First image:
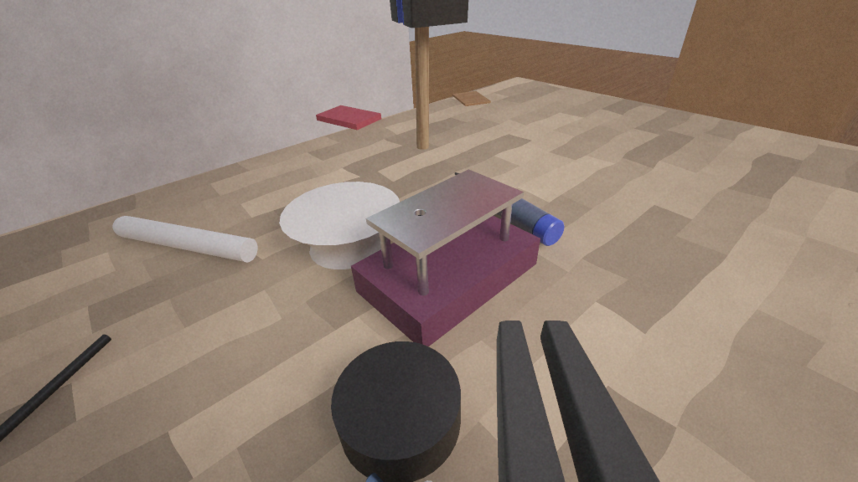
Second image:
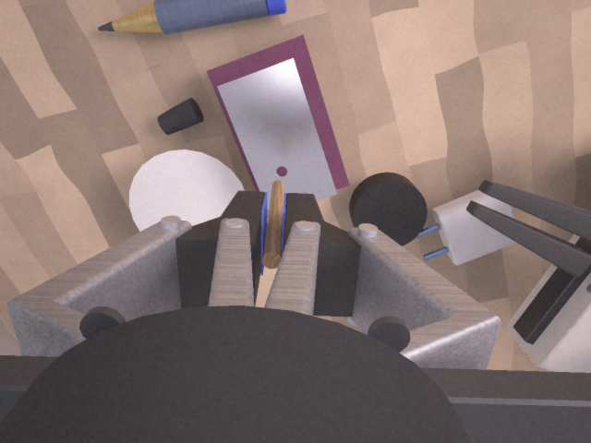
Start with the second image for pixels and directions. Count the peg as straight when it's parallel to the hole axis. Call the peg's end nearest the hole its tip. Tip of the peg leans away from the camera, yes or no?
Yes
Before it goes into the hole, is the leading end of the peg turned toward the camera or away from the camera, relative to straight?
away
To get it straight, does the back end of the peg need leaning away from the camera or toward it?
Away from the camera
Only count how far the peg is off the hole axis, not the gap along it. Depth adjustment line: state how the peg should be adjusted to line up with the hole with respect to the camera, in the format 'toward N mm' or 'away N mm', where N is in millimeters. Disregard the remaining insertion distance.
away 3.3 mm
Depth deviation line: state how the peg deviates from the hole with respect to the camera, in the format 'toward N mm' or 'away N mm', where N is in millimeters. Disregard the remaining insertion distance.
toward 3.3 mm
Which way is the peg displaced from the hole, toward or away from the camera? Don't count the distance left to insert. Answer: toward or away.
toward
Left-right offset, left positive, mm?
0.9 mm
